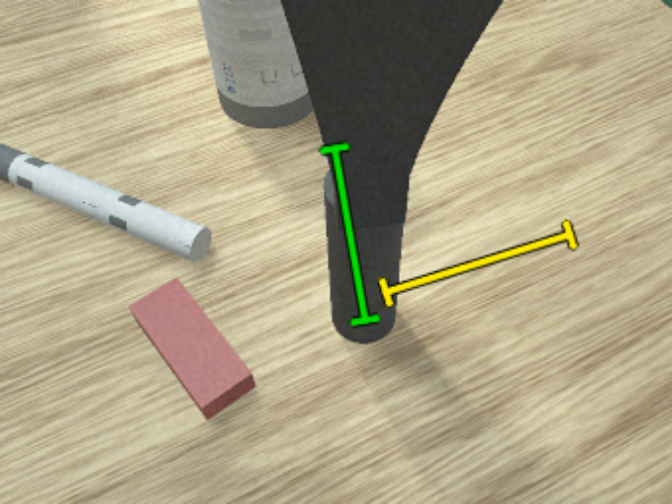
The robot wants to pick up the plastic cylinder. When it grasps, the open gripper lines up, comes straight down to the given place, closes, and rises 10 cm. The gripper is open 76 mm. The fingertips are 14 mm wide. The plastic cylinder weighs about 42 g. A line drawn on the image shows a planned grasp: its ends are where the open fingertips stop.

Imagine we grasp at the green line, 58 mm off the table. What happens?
It's held firmly, and lifts cleanly.
